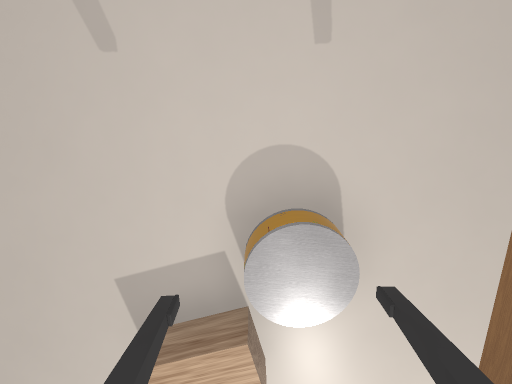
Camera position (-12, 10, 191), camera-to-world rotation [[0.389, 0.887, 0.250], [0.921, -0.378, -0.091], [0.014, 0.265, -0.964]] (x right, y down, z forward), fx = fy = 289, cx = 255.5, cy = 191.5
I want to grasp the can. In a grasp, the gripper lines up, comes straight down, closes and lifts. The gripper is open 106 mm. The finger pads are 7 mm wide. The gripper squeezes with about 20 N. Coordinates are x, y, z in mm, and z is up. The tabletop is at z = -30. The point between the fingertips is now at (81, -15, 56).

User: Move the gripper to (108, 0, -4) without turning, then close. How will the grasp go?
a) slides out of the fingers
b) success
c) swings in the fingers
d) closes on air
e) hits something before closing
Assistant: b

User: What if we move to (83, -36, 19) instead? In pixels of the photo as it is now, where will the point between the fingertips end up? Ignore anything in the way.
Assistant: (245, 275)

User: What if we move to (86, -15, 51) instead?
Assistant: (280, 296)

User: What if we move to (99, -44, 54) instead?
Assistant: (241, 336)

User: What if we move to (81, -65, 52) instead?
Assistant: (195, 322)

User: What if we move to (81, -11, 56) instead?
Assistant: (284, 293)

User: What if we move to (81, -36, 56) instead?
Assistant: (241, 309)

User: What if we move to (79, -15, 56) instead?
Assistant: (276, 292)

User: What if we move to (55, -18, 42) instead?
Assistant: (254, 245)
